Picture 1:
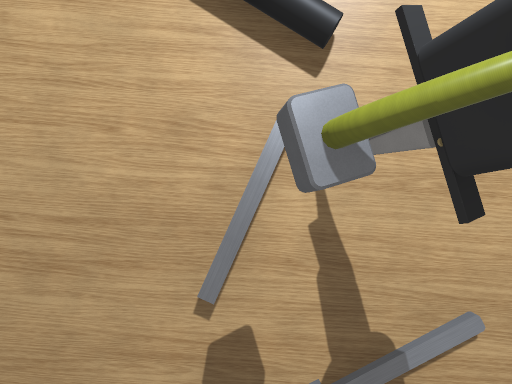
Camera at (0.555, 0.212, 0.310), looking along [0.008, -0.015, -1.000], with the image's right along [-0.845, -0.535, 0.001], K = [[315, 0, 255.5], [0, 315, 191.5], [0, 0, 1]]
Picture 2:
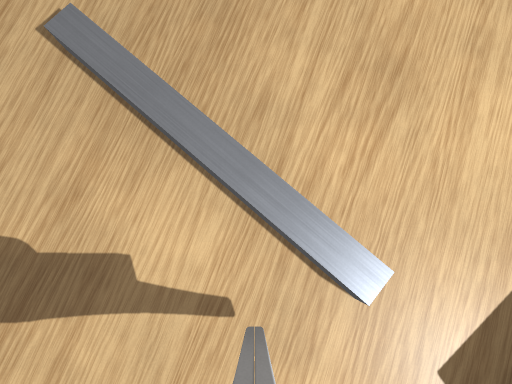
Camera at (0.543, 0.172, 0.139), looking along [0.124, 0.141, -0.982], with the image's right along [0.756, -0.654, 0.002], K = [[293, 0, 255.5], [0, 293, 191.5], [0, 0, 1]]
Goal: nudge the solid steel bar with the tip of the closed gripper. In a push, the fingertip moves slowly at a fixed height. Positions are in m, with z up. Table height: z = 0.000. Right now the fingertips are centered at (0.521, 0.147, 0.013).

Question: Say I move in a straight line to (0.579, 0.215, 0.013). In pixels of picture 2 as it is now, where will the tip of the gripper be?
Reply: (252, 124)

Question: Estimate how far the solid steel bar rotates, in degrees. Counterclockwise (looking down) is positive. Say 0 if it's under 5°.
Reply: 20

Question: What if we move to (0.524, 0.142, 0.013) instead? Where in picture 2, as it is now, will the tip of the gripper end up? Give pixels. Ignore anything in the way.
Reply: (269, 337)

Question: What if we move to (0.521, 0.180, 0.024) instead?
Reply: (198, 271)

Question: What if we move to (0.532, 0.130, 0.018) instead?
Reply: (307, 352)

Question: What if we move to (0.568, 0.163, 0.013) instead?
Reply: (313, 224)
